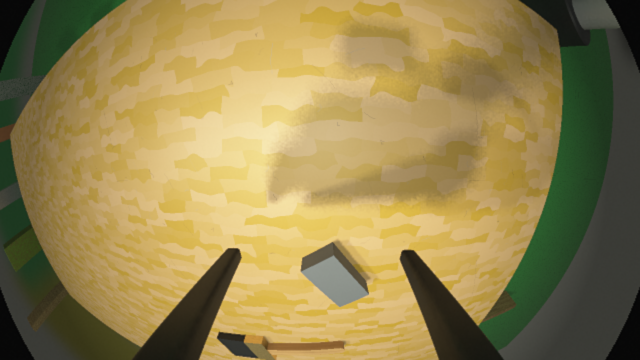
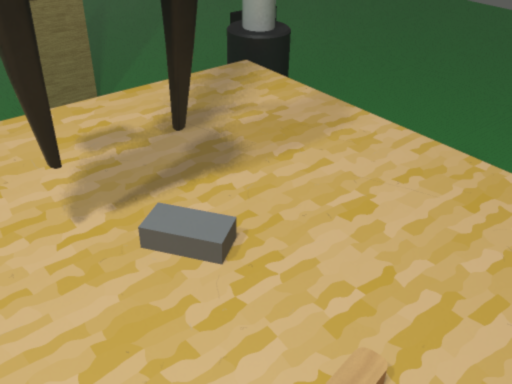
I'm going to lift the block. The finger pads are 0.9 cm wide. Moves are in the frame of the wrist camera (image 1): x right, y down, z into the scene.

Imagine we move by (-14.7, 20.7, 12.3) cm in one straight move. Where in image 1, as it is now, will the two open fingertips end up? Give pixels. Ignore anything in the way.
(199, 336) and (248, 348)

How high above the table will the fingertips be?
0.6 cm

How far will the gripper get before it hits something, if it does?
About 24.0 cm

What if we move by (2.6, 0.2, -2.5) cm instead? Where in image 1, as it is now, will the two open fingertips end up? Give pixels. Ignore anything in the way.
(281, 281) and (466, 267)
